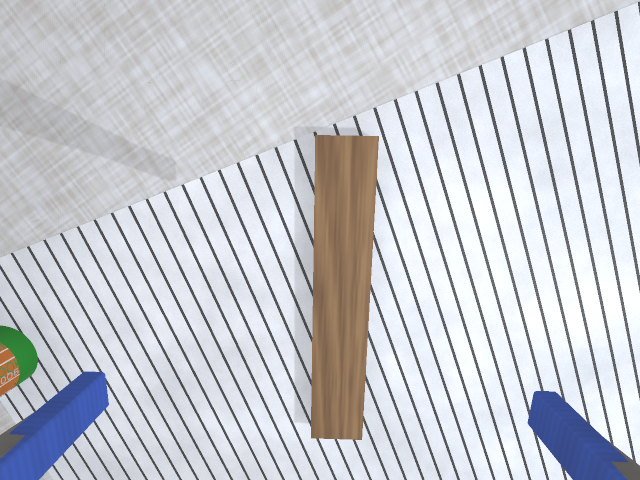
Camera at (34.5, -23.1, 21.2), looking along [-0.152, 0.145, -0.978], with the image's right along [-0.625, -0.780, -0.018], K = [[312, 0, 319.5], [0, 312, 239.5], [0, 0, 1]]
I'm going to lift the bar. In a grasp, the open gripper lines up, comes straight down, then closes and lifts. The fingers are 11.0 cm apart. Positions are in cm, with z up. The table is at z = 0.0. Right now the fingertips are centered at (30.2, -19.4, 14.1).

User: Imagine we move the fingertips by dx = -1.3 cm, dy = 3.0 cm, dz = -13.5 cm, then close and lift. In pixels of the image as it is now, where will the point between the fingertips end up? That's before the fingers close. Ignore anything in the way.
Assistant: (300, 298)

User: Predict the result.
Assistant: It's held firmly, and lifts cleanly.
